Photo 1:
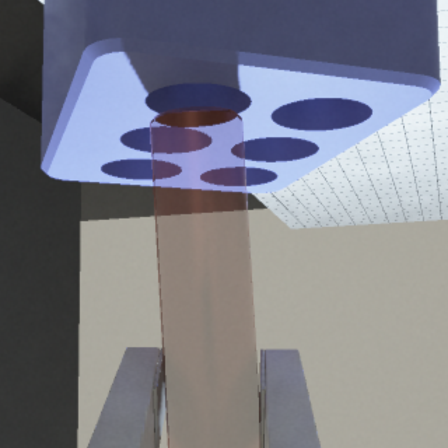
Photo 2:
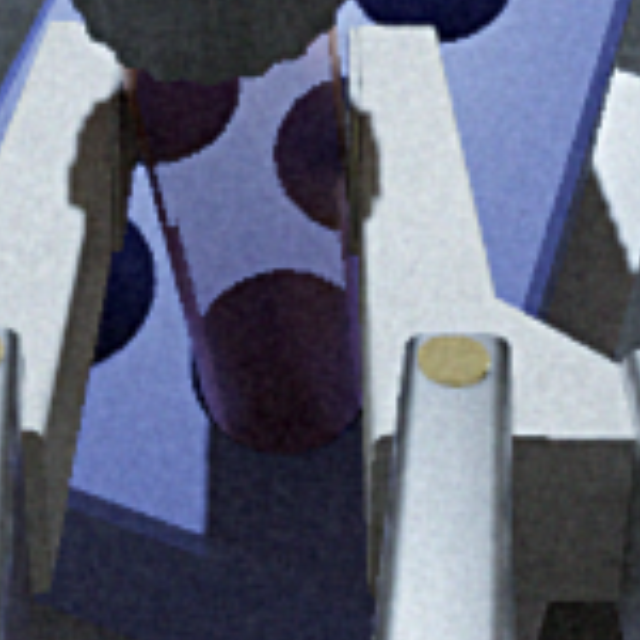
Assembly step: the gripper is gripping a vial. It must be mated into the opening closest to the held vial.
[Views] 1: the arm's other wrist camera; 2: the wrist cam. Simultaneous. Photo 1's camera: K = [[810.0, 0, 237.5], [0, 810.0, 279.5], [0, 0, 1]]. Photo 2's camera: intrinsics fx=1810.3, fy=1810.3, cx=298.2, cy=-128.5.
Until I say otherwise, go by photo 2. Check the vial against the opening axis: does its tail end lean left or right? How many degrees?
Left, 2°
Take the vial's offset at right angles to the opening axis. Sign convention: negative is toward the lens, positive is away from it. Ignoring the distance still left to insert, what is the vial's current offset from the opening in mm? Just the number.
-4
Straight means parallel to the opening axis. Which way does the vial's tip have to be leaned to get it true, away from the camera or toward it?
Away
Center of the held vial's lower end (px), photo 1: (195, 117)
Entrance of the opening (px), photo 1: (198, 102)
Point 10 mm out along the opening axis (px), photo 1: (198, 150)
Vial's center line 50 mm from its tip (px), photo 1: (210, 370)
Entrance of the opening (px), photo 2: (284, 359)
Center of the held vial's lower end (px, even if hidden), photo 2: (286, 377)
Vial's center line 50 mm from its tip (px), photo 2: (244, 135)
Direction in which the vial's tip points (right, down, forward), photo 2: [0.07, 0.64, 0.76]
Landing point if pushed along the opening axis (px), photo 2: (287, 391)
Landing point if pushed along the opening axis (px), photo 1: (195, 96)
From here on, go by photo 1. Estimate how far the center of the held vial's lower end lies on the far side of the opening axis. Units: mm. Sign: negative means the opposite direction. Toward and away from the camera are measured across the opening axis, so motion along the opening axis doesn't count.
-4
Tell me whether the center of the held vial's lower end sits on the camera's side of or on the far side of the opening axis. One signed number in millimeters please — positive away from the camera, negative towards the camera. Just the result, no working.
-4
